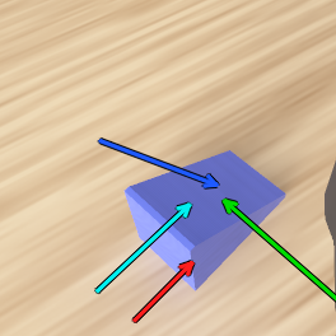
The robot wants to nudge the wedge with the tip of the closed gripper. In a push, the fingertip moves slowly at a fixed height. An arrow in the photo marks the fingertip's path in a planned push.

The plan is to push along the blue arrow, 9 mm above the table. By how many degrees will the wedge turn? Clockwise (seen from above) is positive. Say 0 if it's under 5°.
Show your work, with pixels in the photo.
The push goes from (100, 140) to (216, 184).
In the photo, it goes mostly right.
The center of mass is at (200, 214).
The push's line passes above the center of mass.
Pushing right, above the center of mass, turns it clockwise.
Answer: 31
